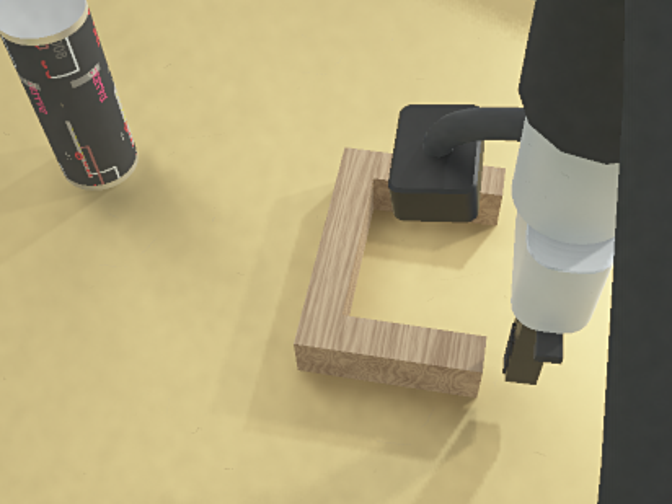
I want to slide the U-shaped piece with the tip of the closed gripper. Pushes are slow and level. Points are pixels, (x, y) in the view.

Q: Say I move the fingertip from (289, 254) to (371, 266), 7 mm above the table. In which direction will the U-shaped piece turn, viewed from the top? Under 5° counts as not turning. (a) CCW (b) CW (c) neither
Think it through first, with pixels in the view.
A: In the view, it goes mostly right.
The center of mass is at (384, 261). Projected to the push's height, it's at (384, 269).
The push's line passes through the center of mass.
Pushing right, through the center of mass, slides it with almost no turn.
Answer: c
